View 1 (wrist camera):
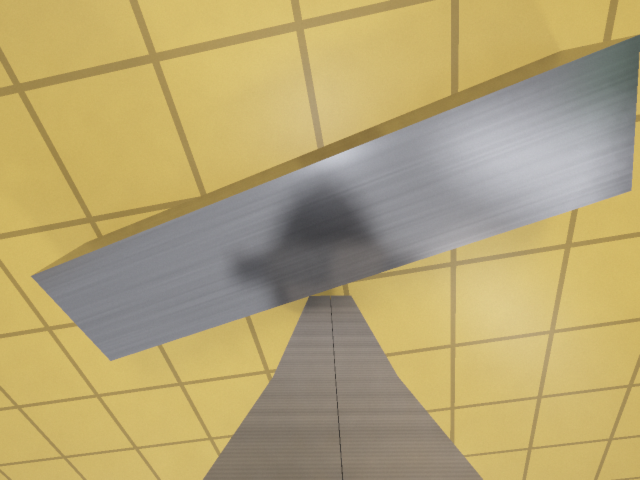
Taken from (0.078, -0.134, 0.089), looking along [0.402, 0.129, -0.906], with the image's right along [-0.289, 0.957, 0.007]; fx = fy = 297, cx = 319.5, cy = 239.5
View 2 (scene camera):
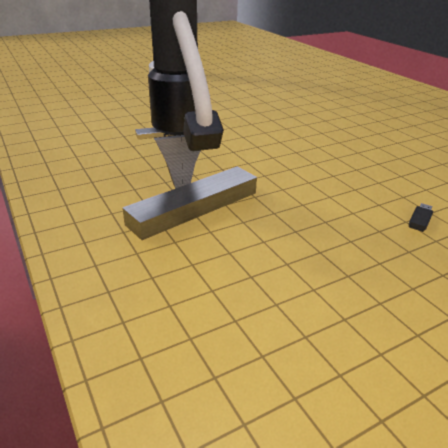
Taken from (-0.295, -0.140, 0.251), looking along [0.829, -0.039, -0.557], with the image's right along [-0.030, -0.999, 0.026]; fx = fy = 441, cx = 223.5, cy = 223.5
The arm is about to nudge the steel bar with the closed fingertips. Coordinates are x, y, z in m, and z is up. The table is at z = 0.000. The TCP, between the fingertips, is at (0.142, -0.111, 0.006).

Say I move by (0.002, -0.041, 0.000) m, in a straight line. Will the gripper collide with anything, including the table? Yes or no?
Yes
